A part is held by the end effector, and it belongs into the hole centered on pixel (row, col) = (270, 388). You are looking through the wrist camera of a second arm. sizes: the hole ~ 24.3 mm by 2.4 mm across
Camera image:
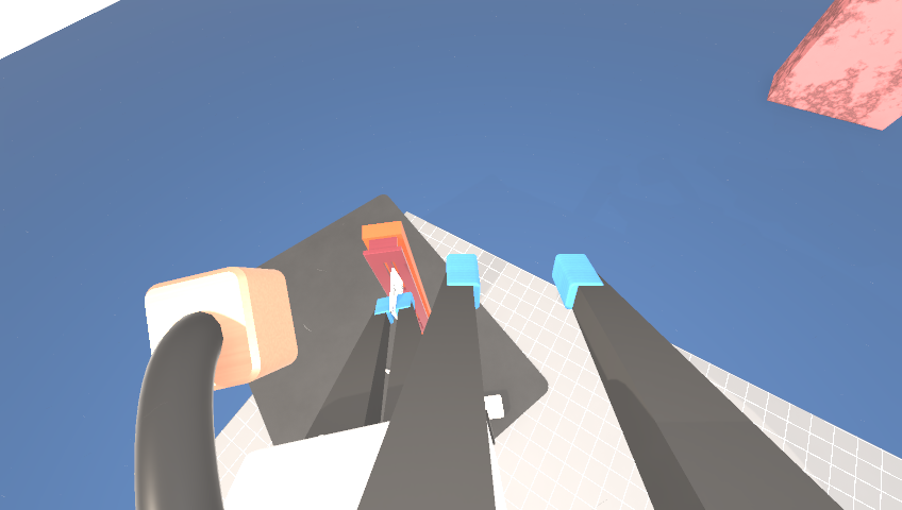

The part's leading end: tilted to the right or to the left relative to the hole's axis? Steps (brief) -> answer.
Leading end at x=397, y=275
30 mm back along its center line: x=395, y=314
If it were straight, that would be at x=398, y=313
The difference has a component of 3.0 px to the left
At about 1.46 px/mm, that's 3.0 / 1.46 = 2.1 mm
Its rear end leans asin(2.1 / 30) = 4° that way, so its leading end points to the right
Answer: right

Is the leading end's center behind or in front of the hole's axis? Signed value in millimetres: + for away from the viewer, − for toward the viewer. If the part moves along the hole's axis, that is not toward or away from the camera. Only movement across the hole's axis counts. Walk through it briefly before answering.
Leading end at x=397, y=275, hole at x=388, y=270
Gap along the axis ≈ 7.4 mm
Pushed straight in, it lands at x=397, y=266
Its miss has a component of 3.6 px toward the viewer
Scale that way ≈ 0.63 px/mm
Offset = 3.6 / 0.63 = 5.7 mm
Answer: -5.7

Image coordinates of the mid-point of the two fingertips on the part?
x=396, y=301

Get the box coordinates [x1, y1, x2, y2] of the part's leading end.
[391, 267, 403, 282]

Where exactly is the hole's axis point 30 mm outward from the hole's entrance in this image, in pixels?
x=389, y=307

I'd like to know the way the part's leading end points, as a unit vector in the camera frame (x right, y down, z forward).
[-0.04, -0.87, 0.49]
